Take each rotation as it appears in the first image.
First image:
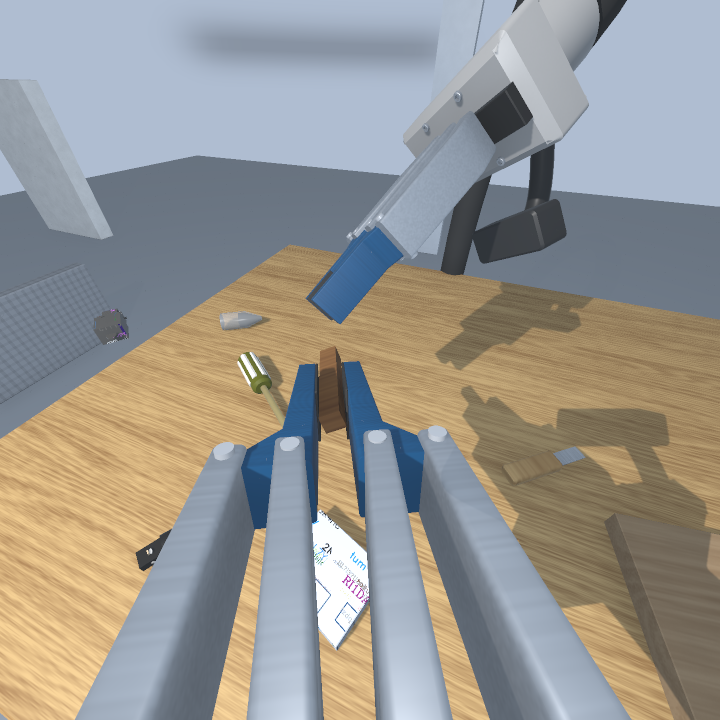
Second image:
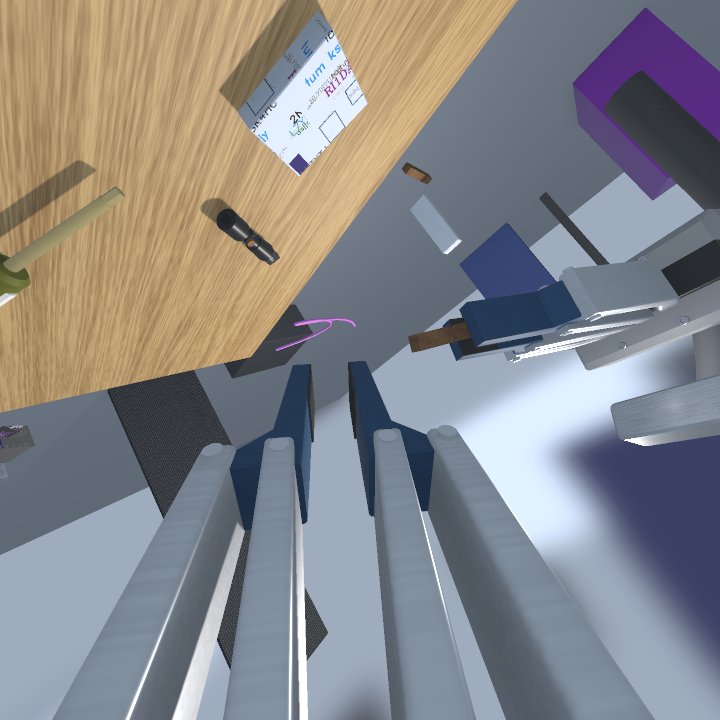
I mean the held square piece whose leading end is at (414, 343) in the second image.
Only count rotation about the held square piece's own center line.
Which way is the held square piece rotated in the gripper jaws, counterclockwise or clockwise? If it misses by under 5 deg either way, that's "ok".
Counterclockwise
